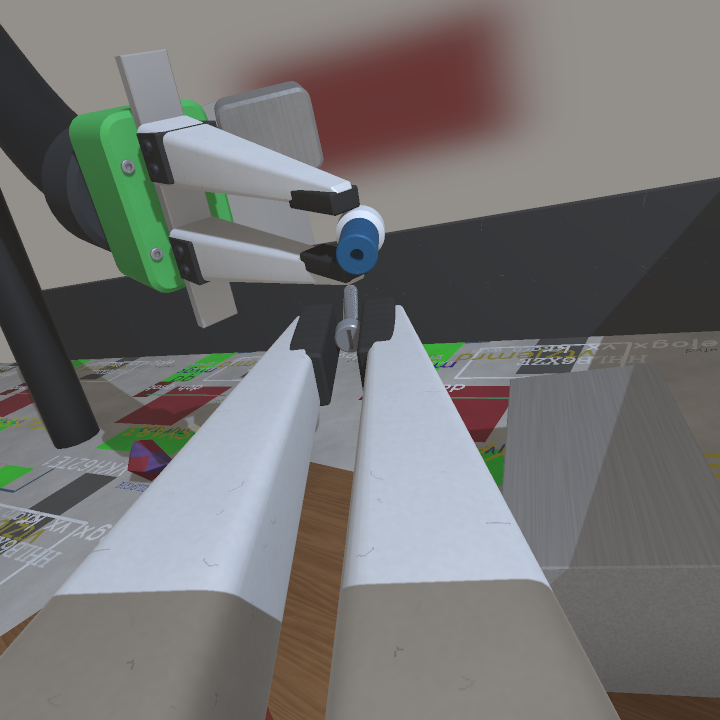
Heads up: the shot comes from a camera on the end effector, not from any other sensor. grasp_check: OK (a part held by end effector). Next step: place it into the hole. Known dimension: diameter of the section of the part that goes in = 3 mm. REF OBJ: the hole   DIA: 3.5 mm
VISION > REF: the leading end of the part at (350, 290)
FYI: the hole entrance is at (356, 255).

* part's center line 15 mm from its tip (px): (350, 320)
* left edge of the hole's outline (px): (349, 254)
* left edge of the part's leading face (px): (343, 289)
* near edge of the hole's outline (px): (357, 248)
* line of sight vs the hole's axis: 20 deg
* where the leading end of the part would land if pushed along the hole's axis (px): (356, 254)

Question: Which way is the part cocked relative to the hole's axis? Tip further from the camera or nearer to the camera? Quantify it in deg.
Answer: 1 deg further

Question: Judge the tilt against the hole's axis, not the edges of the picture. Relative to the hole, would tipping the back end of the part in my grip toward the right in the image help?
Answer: No
